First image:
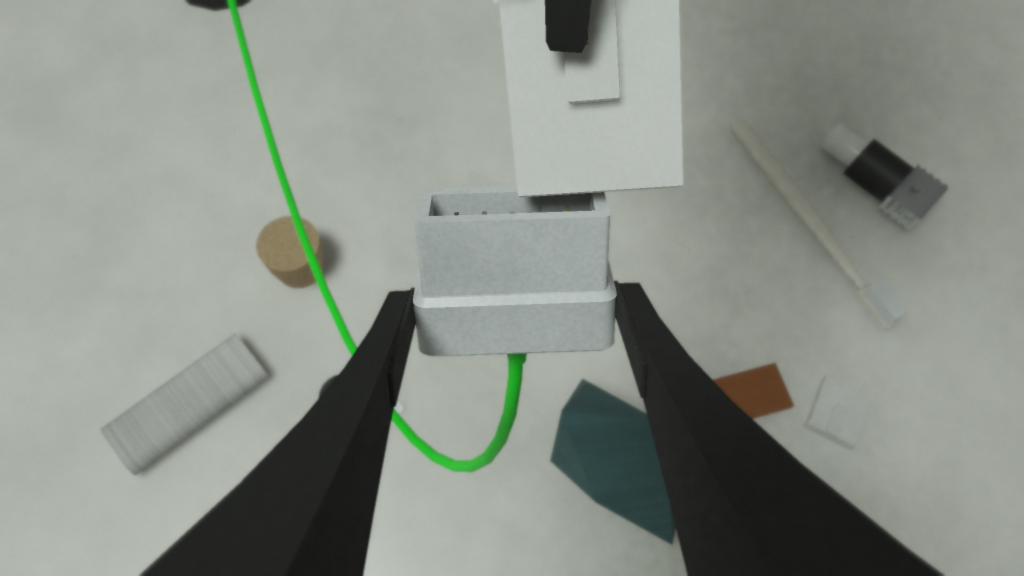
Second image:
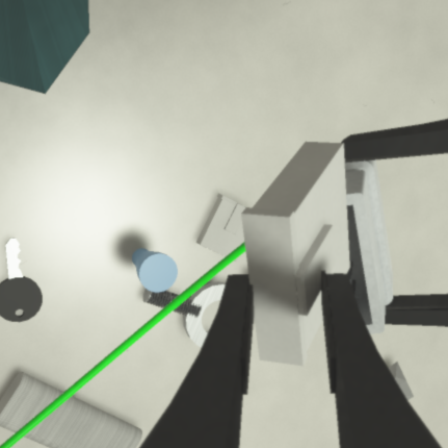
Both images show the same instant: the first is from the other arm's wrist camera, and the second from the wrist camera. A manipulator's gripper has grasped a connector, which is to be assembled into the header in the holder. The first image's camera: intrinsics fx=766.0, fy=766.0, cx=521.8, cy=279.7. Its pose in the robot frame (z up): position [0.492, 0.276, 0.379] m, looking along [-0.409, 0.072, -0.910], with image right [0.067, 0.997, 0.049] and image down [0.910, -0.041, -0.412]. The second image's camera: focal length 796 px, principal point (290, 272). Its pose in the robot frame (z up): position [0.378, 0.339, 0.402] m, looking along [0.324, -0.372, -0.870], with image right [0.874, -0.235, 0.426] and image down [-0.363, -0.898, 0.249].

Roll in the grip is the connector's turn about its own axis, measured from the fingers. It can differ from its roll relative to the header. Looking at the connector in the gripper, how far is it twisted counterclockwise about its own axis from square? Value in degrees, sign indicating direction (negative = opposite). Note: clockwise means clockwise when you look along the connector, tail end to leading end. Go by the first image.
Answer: 5
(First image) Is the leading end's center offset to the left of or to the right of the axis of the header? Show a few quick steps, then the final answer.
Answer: Leading end at (599, 187), header at (511, 202)
Gap along the axis ≈ 1.8 mm
Pushed straight in, it lands at (599, 198)
Its miss has a component of 87.8 px right
Scale that way ≈ 6.63 px/mm
Offset = 87.8 / 6.63 = 13.2 mm
So: right
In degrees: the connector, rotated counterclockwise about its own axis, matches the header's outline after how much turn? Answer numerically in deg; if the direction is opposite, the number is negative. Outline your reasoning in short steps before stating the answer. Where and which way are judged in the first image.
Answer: Across its leading end, its midline runs from (520, 192) to (681, 182)
Matched to the header, that would run from (520, 194) to (679, 179)
So it's rolled about 7° clockwise
So: 7
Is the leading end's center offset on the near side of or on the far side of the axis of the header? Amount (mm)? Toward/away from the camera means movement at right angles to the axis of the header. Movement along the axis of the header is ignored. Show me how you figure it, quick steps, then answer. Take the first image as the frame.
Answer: The first image: leading end at (599, 187), header at (511, 202)
The second image: leading end at (328, 205), header at (344, 268)
Let g be the gap along the axis, d the offset away from the first image's camera, and s the offset to the right in the first image
s ≈ 13.2 mm
In the first image it looks 1.8 mm out along the axis: 0.9 g + 0.44 d - 0.03 s = 1.8
In the second image it looks -4.2 mm across the axis (right is positive): -0.98 d - 0.22 s = -4.2
Solving: g = 1.8 mm, d = 1.3 mm
So: 1.3 mm to the far side
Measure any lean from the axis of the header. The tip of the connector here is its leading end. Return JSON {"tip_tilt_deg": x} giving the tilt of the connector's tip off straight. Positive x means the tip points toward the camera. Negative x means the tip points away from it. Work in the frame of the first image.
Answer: {"tip_tilt_deg": 12}
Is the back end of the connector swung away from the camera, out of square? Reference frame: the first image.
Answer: Yes
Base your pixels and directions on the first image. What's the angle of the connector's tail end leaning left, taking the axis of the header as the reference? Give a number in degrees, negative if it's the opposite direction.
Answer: 4
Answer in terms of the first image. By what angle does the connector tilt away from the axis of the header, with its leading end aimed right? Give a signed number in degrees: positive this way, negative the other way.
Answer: 4
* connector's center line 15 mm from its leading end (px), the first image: (593, 85)
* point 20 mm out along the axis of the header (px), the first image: (507, 70)
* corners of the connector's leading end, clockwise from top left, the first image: (523, 187), (679, 176), (683, 187), (518, 198)
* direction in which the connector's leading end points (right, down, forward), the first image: [0.09, 0.94, 0.34]
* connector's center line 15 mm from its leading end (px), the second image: (303, 246)
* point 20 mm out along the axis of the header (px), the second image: (336, 321)
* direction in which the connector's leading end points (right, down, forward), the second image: [0.32, -0.50, 0.80]
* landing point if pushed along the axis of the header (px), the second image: (329, 202)
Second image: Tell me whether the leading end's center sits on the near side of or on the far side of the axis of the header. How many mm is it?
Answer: 12.5 mm to the near side
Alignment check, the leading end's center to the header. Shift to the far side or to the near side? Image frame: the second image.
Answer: far side
